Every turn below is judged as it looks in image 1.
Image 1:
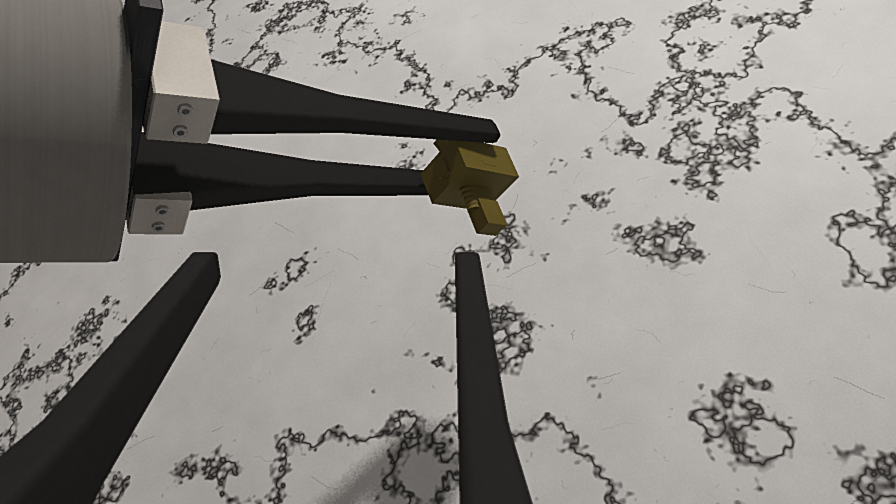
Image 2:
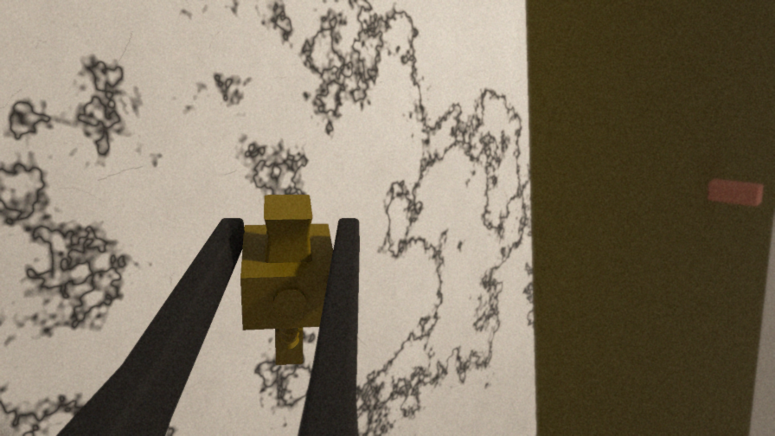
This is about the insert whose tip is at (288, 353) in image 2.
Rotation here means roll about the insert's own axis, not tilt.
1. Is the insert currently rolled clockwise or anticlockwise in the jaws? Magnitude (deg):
9° clockwise

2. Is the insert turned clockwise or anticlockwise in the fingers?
Clockwise
